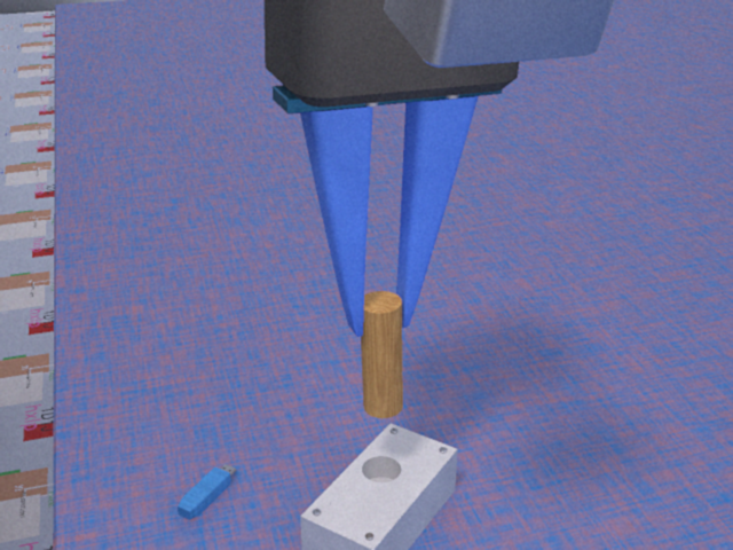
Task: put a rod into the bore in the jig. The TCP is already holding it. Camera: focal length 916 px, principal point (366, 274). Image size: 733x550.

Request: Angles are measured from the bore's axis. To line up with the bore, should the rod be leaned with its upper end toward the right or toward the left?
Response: Its upper end should be leaned toward the right.
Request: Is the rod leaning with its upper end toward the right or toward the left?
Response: Its upper end is leaning toward the left.
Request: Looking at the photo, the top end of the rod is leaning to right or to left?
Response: left
